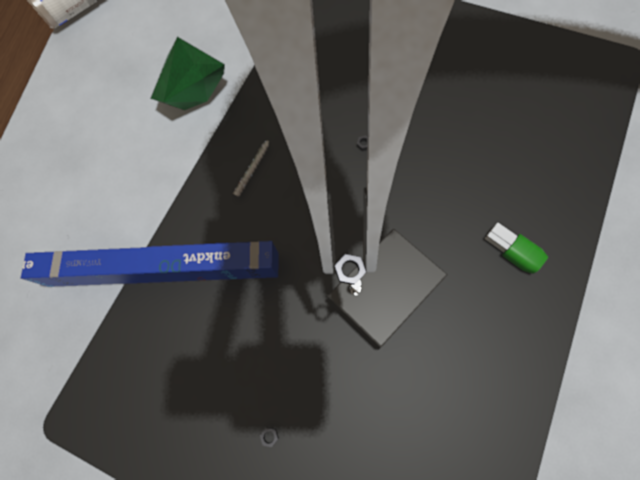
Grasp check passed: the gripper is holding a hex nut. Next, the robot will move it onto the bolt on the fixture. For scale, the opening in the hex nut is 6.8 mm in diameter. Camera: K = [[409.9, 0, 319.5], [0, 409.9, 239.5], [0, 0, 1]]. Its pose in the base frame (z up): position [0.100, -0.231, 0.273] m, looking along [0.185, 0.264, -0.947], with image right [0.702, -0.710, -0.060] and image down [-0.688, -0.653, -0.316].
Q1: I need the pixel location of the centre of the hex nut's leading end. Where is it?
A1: (349, 271)
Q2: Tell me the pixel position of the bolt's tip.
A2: (355, 283)
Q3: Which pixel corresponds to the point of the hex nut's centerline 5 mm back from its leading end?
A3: (350, 268)
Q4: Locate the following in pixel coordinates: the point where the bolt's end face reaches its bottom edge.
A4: (356, 288)
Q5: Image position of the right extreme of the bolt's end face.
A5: (360, 283)
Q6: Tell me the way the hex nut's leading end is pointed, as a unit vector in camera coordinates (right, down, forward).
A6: [-0.02, 0.25, 0.97]
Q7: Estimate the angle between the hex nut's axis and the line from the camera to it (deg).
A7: 11
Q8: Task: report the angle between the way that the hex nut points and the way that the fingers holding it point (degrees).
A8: 27
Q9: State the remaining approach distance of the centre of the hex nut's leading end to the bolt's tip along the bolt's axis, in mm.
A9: Can't tell exactly from nearly end-on: probably 66 to 91 mm. A look from the side would settle it.
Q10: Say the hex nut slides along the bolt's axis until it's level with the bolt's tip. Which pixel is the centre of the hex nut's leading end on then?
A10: (348, 306)
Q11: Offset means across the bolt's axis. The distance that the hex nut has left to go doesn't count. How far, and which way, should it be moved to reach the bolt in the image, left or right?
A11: 5 mm right
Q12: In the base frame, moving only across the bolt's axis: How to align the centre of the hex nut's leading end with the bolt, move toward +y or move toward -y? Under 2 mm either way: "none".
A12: +y
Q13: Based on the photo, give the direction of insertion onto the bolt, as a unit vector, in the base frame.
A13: [0.00, 0.00, -1.00]
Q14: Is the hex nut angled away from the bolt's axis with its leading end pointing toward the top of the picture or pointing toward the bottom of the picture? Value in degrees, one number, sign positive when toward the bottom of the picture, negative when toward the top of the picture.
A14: -4
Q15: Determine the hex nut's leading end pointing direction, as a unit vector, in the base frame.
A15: [-0.01, 0.10, -0.99]
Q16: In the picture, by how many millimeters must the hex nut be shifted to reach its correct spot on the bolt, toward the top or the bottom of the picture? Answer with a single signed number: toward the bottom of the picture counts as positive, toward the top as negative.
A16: -13 mm
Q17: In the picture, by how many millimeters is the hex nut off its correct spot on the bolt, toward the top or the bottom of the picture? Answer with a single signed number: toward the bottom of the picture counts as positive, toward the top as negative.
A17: +13 mm
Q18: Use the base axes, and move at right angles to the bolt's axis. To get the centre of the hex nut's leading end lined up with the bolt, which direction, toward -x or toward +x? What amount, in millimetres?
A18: 13 mm +x
